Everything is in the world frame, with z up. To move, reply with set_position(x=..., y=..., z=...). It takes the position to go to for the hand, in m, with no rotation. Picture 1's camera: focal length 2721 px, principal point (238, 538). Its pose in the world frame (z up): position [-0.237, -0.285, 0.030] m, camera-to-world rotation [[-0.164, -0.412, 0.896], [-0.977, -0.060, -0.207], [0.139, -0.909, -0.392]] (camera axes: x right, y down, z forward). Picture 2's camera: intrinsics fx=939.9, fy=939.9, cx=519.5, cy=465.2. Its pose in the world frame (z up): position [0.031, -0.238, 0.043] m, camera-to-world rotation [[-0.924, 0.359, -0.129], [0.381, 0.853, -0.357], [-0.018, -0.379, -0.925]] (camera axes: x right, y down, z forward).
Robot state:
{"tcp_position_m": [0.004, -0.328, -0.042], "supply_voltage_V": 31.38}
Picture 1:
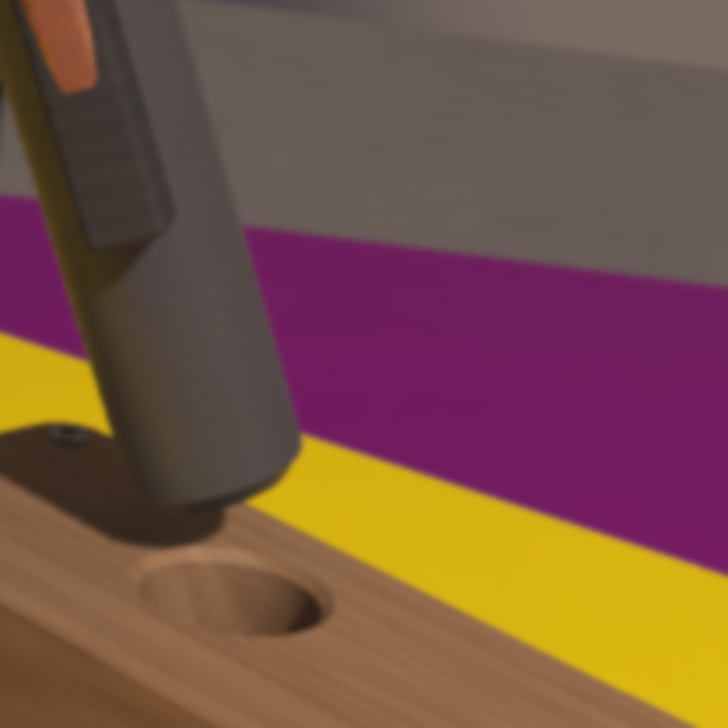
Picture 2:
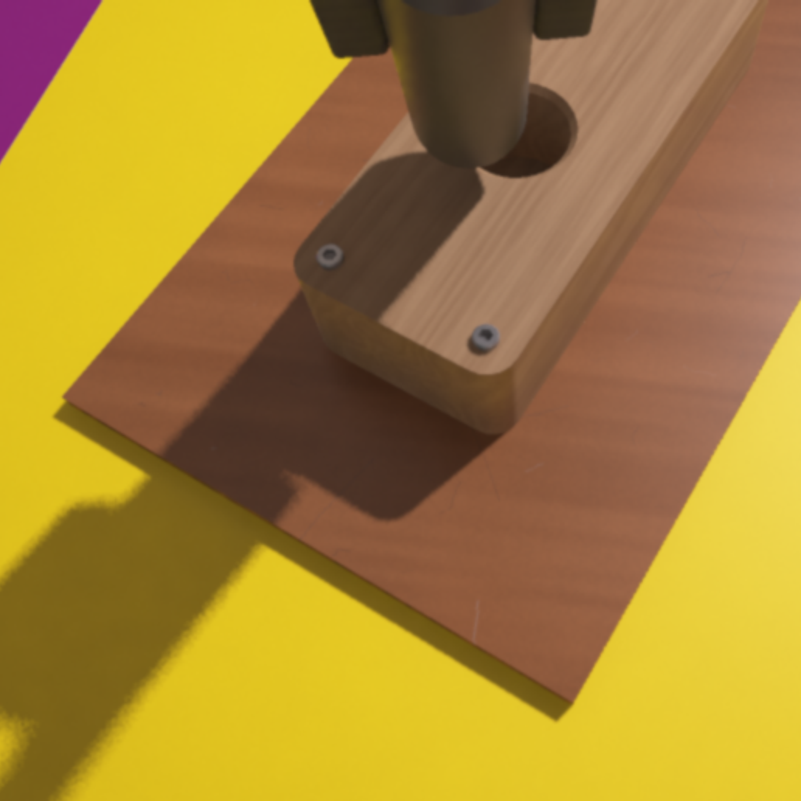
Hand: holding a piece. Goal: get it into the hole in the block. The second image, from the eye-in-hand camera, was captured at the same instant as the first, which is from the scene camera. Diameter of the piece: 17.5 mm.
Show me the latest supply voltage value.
31.38 V

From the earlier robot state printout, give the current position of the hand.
[0.004, -0.328, -0.042]

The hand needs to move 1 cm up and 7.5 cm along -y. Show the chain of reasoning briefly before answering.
Now at [0.004, -0.328, -0.042]
Move by [0.000, -0.075, 0.010]
x: 0.004 + 0.000 = 0.004
y: -0.328 - 0.075 = -0.403
z: -0.042 + 0.010 = -0.032
=> set_position(x=0.004, y=-0.403, z=-0.032)

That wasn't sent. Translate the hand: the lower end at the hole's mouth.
set_position(x=-0.004, y=-0.329, z=-0.049)
